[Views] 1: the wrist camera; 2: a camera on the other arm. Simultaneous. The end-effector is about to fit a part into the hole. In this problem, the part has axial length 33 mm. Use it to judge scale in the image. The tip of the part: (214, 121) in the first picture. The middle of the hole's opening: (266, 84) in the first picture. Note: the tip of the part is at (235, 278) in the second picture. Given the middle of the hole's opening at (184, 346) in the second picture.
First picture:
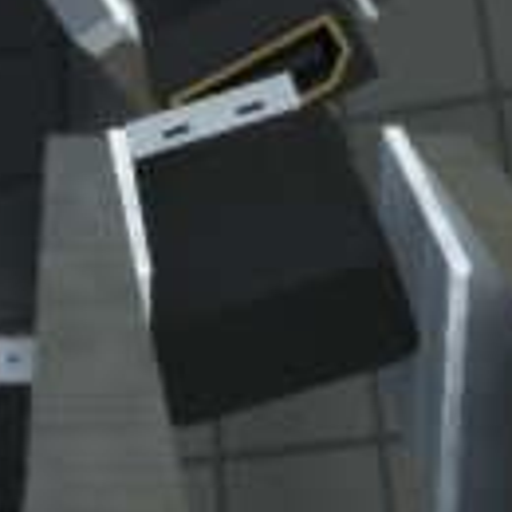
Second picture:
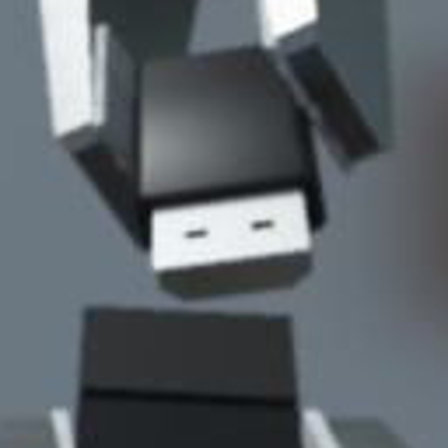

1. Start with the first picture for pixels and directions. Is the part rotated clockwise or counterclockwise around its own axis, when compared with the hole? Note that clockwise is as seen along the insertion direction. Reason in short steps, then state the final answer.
Across its leading end, its midline runs from (133, 147) to (295, 95)
Matched to the hole, that would run from (140, 162) to (288, 80)
So it's rolled about 12° clockwise
So: Clockwise
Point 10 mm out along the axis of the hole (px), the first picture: (283, 138)
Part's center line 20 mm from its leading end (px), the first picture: (250, 244)
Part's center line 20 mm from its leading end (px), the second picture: (224, 149)
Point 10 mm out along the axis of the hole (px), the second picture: (184, 273)
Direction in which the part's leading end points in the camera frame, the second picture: [-0.10, 0.51, -0.85]
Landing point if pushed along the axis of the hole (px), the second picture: (237, 328)
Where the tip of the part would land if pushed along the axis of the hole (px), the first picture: (205, 86)

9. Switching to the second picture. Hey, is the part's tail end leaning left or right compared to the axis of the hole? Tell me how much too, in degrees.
1° left

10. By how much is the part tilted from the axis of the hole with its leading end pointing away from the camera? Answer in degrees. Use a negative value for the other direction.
0
